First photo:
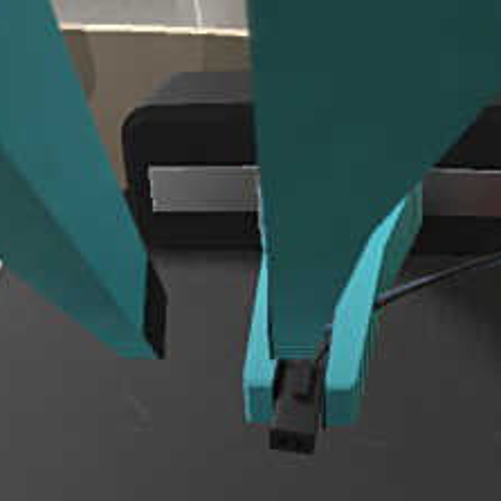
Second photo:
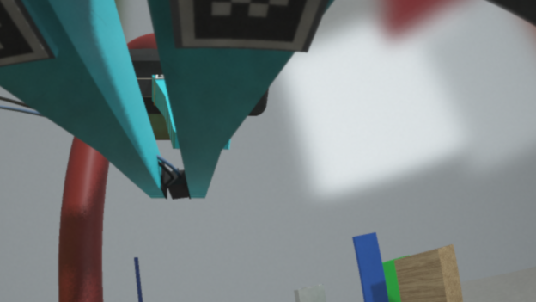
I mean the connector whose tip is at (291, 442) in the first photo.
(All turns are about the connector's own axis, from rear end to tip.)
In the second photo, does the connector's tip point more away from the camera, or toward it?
Away
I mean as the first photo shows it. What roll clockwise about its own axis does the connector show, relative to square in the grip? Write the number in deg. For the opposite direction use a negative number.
8
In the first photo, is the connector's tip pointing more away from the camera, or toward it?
Toward
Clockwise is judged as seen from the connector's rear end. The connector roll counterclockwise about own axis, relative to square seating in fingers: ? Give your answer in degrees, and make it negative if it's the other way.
8
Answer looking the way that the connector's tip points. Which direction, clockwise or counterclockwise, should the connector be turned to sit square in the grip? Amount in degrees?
8° clockwise
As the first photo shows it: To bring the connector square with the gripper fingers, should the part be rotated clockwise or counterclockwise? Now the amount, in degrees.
8° counterclockwise
